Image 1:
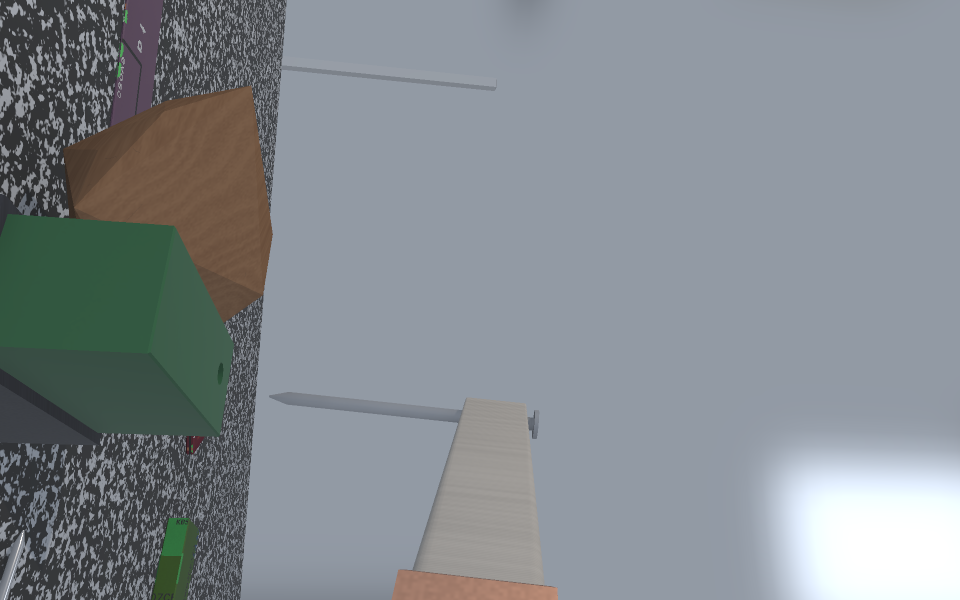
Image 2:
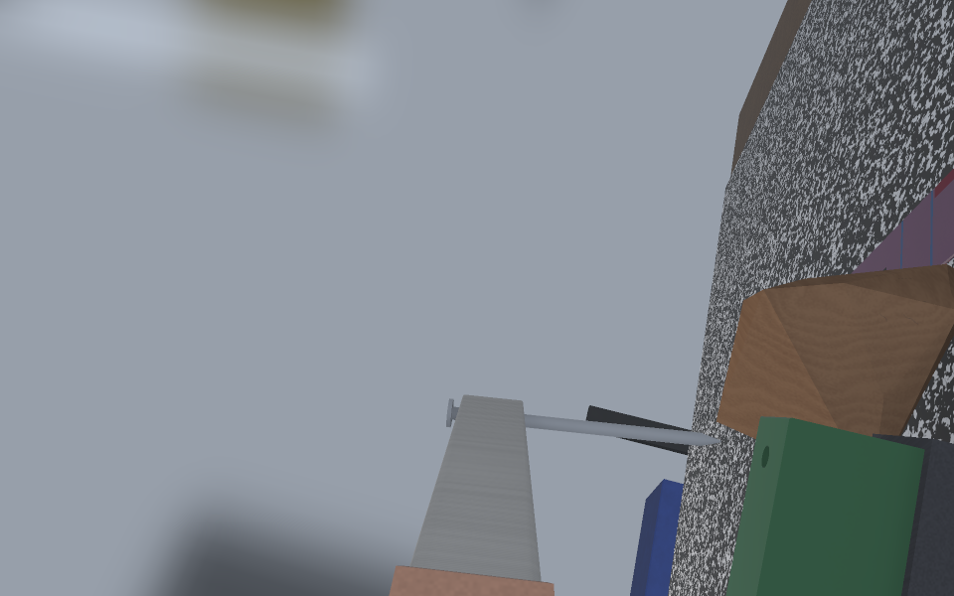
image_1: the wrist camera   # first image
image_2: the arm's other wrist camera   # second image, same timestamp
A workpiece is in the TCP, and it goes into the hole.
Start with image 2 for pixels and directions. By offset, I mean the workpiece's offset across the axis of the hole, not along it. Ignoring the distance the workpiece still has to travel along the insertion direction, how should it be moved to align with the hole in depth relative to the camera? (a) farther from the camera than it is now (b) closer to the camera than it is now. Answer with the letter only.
a
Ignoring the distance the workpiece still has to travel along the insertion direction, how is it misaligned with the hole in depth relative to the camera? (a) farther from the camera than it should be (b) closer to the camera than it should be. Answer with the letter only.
b
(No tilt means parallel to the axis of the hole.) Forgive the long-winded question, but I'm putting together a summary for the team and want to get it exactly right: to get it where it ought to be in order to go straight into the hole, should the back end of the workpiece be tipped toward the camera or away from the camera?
Away
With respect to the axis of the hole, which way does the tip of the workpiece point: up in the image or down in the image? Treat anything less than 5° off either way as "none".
Up
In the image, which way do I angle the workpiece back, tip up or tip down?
Tip down
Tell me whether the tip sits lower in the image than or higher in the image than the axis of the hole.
Higher
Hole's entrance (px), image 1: (220, 373)
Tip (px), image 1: (269, 396)
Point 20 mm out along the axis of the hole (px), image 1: (305, 377)
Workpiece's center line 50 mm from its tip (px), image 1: (475, 418)
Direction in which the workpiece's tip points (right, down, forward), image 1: [-0.99, -0.10, 0.04]
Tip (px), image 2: (720, 441)
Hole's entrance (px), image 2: (765, 456)
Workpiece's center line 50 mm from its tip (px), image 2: (509, 419)
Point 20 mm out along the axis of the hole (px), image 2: (681, 435)
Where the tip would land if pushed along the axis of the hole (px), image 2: (772, 454)
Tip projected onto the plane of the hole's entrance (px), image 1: (218, 394)
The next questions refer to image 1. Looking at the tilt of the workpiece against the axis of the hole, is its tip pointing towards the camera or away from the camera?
Away
